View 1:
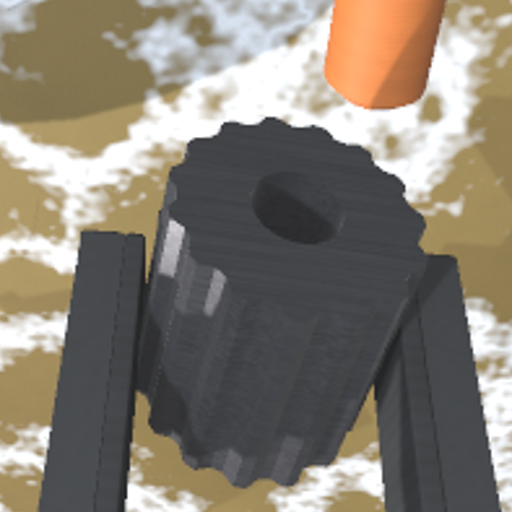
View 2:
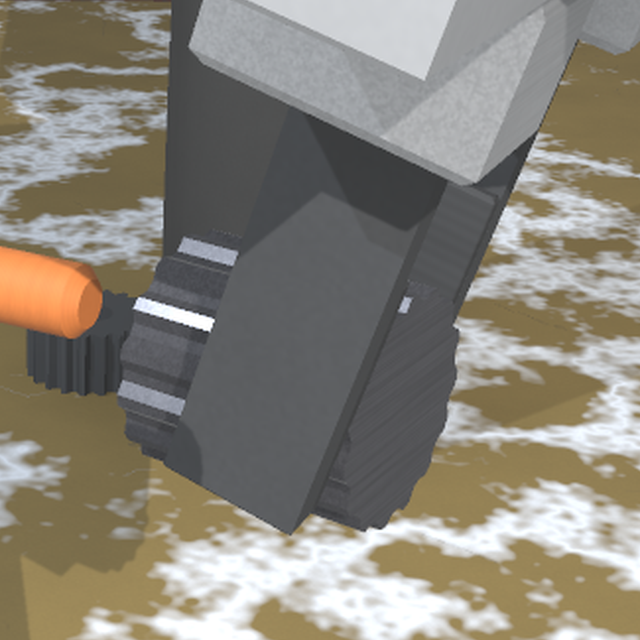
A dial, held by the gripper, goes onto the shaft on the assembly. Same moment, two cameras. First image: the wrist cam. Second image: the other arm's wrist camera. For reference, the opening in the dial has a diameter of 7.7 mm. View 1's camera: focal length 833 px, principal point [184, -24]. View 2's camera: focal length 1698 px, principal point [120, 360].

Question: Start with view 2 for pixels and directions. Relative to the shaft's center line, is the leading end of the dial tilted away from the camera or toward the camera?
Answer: Away
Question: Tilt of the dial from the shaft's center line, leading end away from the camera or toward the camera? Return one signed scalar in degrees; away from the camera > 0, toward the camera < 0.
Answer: 5
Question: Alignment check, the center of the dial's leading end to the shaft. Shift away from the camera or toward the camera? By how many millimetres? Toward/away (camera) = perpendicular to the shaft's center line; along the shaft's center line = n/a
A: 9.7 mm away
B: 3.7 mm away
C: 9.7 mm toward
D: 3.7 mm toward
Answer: B
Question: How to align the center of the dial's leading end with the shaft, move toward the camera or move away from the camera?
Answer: Away
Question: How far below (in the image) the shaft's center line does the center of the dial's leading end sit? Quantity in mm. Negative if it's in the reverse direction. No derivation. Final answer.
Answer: 1.8
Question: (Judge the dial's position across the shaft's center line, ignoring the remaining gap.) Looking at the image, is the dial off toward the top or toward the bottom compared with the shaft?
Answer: It's off toward the bottom of the image.
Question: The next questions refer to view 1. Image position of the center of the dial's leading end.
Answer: [297, 206]
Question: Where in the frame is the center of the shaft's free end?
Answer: [371, 90]
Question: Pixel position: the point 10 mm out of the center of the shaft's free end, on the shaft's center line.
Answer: [352, 190]
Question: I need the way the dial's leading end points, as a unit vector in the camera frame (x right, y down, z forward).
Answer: [0.16, -0.84, -0.51]
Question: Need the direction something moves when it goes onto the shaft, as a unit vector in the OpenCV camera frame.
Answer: [0.05, -0.87, -0.49]
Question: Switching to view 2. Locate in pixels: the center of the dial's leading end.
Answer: [184, 344]
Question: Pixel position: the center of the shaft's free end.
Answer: [90, 304]
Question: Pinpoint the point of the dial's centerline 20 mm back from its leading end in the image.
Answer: [380, 404]
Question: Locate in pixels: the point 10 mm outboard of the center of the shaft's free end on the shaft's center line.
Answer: [182, 324]
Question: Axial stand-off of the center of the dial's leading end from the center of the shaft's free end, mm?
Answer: 12.2 mm
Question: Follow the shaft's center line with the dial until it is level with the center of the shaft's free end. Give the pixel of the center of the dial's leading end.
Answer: [69, 318]
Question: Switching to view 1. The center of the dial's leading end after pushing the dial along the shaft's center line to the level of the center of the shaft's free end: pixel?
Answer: [315, 86]
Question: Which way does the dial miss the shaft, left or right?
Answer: left
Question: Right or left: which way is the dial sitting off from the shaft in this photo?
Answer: left
